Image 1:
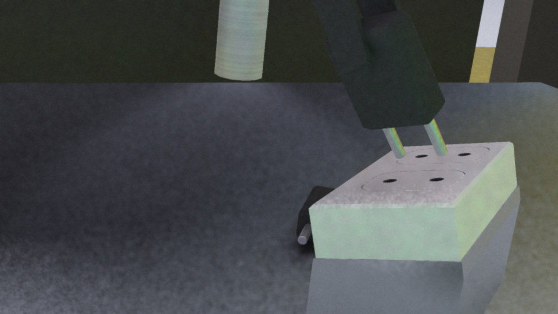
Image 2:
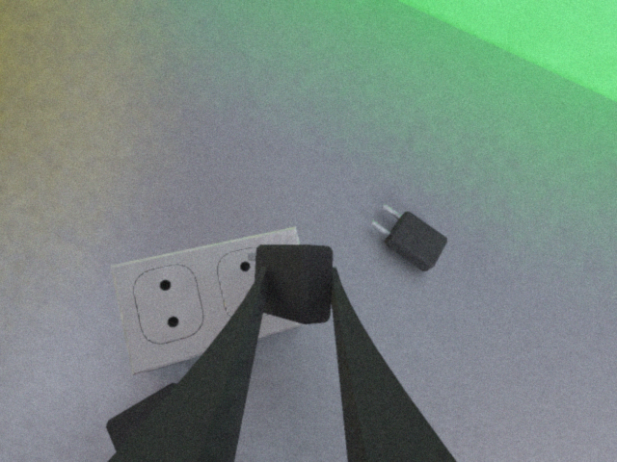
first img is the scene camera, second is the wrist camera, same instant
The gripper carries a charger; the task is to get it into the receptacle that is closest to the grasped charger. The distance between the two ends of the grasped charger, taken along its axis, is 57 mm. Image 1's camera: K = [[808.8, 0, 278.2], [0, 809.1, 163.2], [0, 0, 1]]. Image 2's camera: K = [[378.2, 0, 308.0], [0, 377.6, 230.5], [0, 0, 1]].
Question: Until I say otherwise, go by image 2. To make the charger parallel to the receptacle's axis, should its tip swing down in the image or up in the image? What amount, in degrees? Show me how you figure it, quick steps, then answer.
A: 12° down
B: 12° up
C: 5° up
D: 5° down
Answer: Tip at (249, 275)
50 mm back along its center line: (309, 283)
If it were straight, that would be at (267, 272)
The difference has a component of 10.1 px down in the image
At about 2.5 px/mm, that's 10.1 / 2.5 = 4.0 mm
Its back end leans asin(4.0 / 50) = 5° that way, so its tip points up in the image
Answer: D
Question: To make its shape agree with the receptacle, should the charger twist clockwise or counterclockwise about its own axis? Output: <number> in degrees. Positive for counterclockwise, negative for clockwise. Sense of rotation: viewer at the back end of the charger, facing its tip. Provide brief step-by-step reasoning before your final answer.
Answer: Across its tip, its midline runs from (248, 297) to (250, 252)
Matched to the receptacle, that would run from (253, 296) to (245, 253)
So it's rolled about 14° clockwise
Answer: +14
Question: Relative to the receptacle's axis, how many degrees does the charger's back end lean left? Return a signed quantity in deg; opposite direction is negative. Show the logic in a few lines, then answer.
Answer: Tip at (249, 275)
50 mm back along its center line: (309, 283)
If it were straight, that would be at (267, 272)
The difference has a component of 44.3 px right
At about 2.42 px/mm, that's 44.3 / 2.42 = 18.3 mm
Its back end leans asin(18.3 / 50) = 21° that way, so its tip points left
Answer: -21
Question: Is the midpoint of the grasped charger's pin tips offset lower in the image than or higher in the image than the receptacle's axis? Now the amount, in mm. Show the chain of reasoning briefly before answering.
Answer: Tip at (249, 275), receptacle at (249, 283)
Gap along the axis ≈ 9.8 mm
Pushed straight in, it lands at (247, 275)
Its miss has a component of 8.4 px up in the image
Scale that way ≈ 1.86 px/mm
Offset = 8.4 / 1.86 = 4.5 mm
Answer: 4.5 mm higher
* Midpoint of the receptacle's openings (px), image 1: (412, 180)
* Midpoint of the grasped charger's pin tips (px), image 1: (421, 155)
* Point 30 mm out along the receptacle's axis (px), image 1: (404, 104)
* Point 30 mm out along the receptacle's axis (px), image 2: (257, 284)
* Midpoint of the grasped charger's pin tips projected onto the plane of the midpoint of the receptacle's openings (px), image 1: (424, 179)
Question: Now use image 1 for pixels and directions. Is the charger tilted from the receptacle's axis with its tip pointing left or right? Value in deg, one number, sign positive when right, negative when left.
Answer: +15
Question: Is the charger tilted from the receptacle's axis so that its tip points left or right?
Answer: Right
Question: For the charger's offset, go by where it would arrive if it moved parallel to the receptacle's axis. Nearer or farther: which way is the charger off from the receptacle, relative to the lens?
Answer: Nearer
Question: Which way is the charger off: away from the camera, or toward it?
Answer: toward
